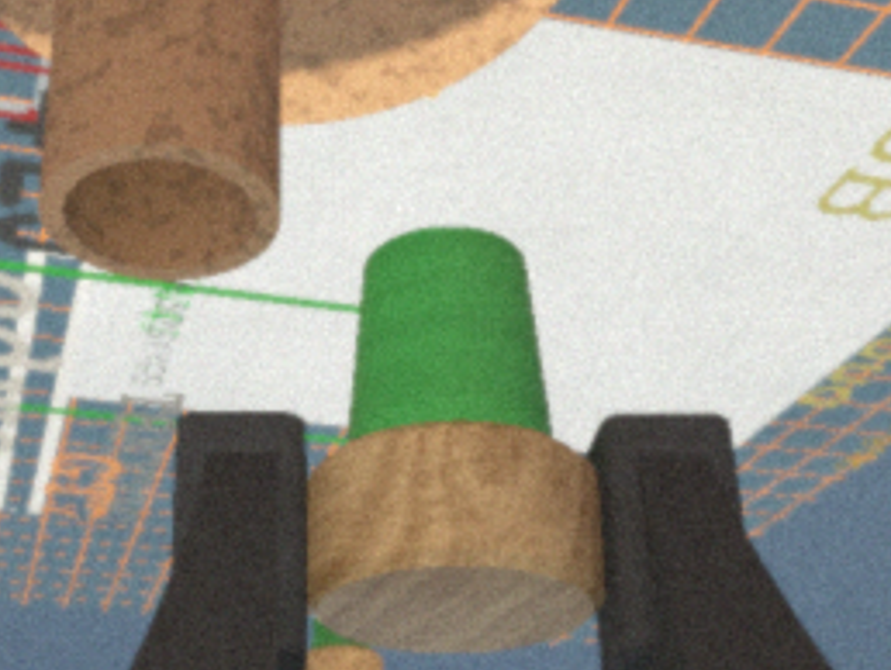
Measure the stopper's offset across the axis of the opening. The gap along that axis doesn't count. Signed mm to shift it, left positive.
25.9 mm
